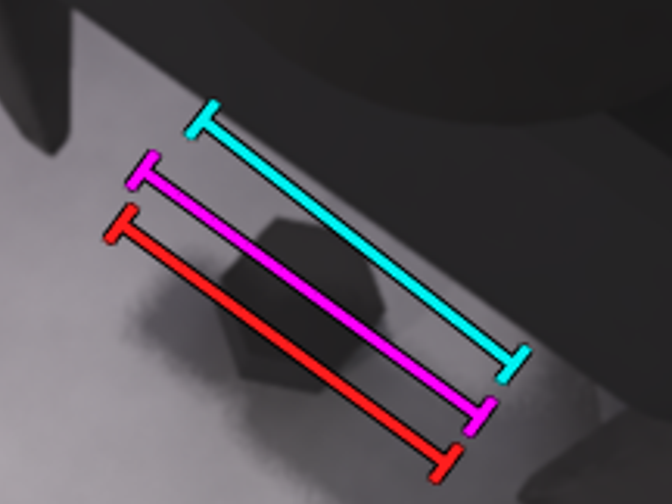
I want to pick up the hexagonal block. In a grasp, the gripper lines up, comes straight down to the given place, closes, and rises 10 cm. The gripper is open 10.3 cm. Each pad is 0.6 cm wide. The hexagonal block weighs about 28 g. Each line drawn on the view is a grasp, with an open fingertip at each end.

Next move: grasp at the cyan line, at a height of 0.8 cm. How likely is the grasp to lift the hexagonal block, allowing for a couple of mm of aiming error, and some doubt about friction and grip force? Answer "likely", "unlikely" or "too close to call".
unlikely
